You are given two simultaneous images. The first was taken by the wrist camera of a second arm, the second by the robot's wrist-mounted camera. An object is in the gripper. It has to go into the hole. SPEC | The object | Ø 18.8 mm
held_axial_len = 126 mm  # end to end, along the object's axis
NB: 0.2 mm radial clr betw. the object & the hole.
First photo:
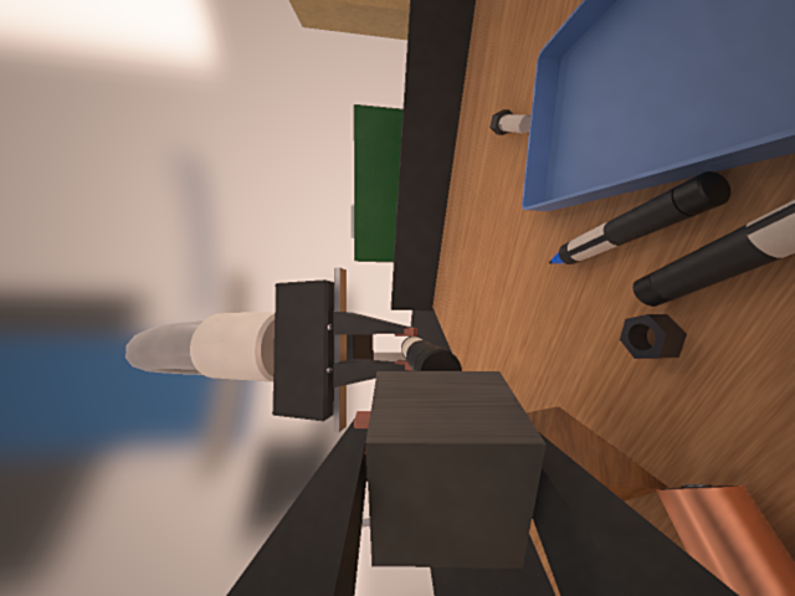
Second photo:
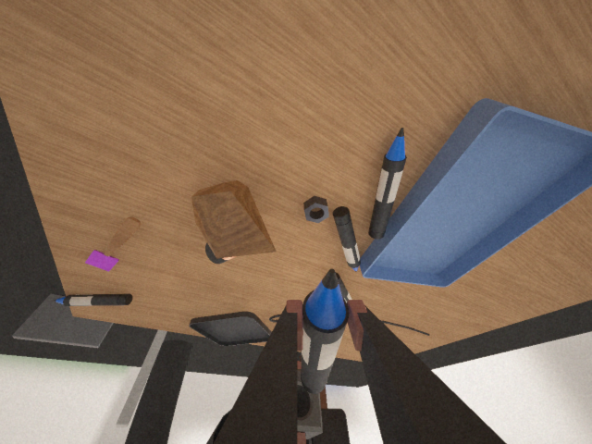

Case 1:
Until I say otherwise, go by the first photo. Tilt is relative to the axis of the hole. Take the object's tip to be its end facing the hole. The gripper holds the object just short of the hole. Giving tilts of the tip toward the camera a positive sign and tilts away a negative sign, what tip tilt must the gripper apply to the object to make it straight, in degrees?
-20°
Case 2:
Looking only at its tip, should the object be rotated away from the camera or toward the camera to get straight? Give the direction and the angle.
Away from the camera, 20°
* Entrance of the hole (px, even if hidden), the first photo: (428,416)
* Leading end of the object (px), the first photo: (440,372)
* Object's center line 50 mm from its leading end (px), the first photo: (422,356)
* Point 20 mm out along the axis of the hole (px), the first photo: (423,381)
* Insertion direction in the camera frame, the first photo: [-0.01, 0.29, -0.96]
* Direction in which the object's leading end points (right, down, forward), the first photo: [0.06, -0.08, -0.99]
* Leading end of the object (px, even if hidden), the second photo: (313,377)
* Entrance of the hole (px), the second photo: (299,399)
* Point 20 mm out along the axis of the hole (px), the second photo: (310,391)
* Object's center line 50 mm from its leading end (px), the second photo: (317,353)
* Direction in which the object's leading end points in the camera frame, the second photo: [0.01, 0.77, 0.64]
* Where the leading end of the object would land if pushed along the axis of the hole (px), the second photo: (301,387)
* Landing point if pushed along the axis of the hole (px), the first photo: (450,412)
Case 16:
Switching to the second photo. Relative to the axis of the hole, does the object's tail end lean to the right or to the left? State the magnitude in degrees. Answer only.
Left, 21 degrees
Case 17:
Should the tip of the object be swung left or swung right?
It should be swung left.
